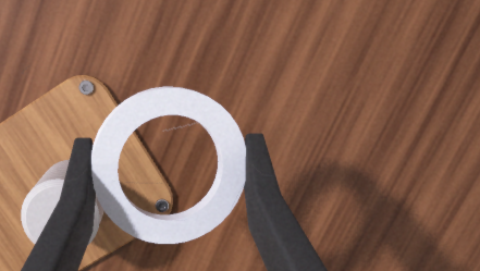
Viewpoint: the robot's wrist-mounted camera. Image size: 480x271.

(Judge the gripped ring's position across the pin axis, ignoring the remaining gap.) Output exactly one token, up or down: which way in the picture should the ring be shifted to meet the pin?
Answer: down
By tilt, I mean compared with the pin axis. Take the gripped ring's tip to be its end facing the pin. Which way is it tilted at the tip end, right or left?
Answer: left
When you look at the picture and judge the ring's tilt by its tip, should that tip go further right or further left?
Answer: The tip should go further right.
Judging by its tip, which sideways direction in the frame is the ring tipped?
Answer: Left
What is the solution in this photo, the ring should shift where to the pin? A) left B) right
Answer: A
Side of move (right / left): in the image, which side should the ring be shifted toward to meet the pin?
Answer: Left
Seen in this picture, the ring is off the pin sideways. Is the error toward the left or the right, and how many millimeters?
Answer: Toward the right, 31.8 mm
